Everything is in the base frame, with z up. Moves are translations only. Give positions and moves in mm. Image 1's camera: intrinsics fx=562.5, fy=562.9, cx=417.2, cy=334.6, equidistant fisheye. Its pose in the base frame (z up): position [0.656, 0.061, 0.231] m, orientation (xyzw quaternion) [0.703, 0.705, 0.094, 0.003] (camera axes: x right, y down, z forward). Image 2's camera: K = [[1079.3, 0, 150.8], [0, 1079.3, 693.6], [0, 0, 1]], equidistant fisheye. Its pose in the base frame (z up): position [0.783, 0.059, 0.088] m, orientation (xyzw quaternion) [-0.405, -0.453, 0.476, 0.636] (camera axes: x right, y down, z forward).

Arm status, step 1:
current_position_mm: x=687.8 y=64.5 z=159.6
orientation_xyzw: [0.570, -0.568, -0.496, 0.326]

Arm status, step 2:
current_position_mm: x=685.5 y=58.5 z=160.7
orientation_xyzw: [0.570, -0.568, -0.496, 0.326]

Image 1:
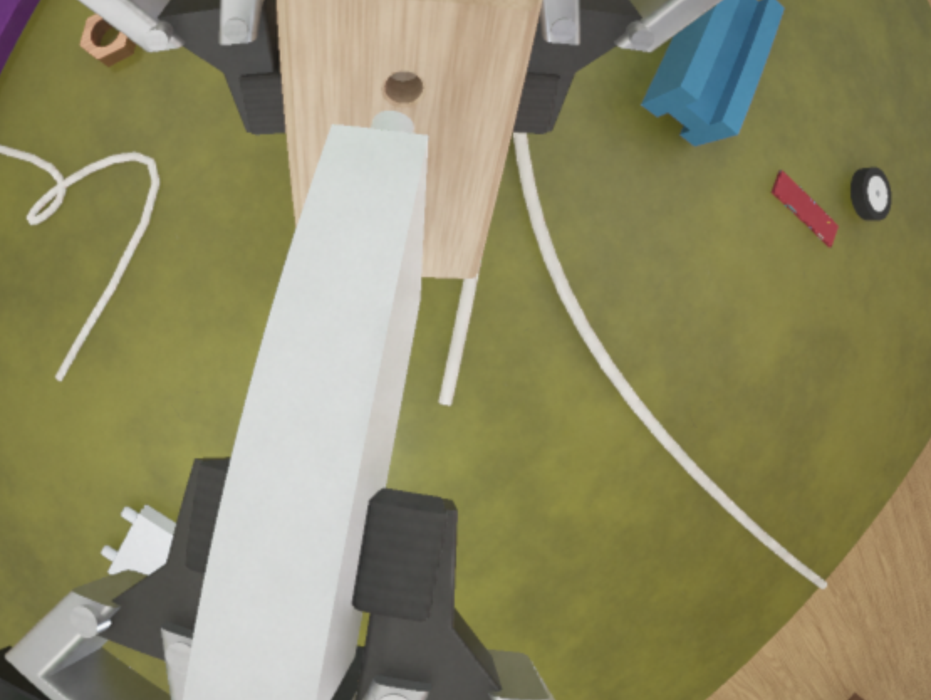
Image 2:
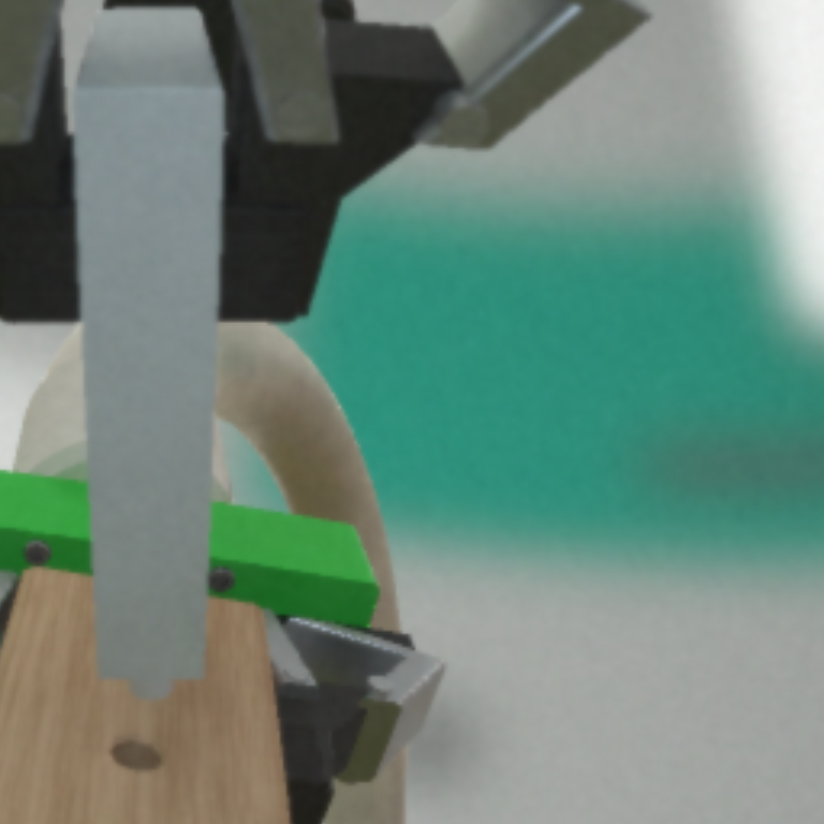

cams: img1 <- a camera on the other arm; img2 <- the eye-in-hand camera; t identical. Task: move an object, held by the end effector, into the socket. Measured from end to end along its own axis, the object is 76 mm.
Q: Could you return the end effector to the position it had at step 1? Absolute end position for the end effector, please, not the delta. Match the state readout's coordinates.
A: x=687.8 y=64.5 z=159.6
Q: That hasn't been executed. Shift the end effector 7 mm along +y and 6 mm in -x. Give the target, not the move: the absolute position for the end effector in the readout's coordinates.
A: x=679.5 y=65.5 z=160.7
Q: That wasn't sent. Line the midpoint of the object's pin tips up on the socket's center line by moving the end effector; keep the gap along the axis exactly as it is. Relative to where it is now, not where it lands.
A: x=1.9 y=0.8 z=-2.1
